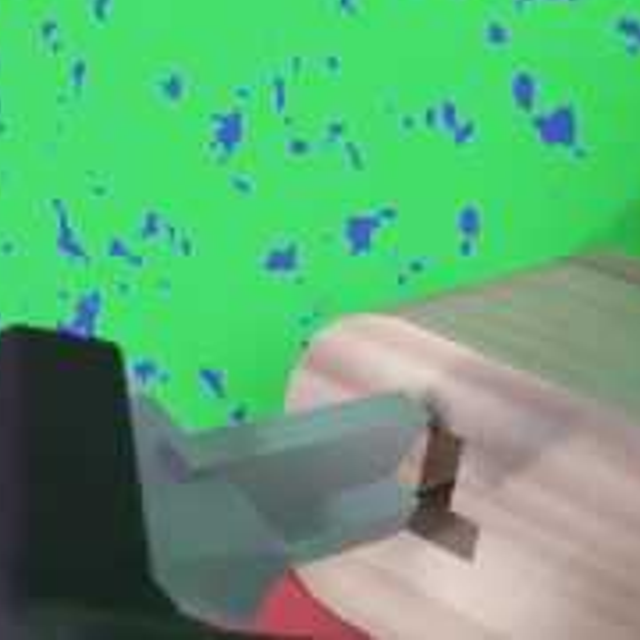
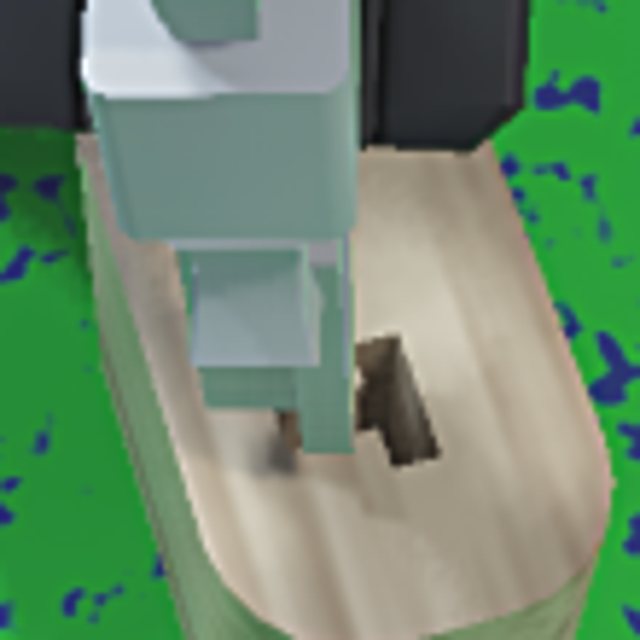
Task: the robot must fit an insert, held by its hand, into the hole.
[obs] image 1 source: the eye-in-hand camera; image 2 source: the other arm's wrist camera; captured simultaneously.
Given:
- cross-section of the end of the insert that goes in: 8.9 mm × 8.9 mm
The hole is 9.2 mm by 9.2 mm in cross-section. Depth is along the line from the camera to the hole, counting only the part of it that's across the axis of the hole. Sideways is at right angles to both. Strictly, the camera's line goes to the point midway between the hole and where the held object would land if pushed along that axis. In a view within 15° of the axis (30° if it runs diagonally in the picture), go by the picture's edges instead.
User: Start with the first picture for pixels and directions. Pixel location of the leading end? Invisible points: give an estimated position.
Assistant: (390,448)
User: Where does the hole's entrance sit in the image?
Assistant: (436,486)
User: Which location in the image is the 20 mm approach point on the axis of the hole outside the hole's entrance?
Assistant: (238,560)
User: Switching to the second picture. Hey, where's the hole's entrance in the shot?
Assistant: (350,411)
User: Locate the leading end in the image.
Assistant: (281,389)
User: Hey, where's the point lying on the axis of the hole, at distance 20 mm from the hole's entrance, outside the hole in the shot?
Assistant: (362,243)
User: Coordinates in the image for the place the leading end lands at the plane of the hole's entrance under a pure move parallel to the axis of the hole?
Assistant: (280,435)
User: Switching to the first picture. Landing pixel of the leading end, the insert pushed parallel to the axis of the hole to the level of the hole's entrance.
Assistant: (444,428)
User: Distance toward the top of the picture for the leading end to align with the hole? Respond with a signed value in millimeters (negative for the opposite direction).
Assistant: -4
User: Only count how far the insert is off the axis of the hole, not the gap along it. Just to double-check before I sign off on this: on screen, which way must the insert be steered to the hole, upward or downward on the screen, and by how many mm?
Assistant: Downward, 4 mm
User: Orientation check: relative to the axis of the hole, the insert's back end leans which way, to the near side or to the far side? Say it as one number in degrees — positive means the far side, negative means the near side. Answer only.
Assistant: -2.8
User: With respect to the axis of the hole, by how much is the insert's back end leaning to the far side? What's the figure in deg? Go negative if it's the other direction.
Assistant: -2.8
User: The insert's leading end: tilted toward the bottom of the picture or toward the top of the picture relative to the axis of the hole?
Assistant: Down
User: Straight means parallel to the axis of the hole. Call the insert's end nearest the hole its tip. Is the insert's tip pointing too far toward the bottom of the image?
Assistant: Yes
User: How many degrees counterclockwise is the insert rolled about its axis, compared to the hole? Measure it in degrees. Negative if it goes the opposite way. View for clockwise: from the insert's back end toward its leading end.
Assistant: -18.0
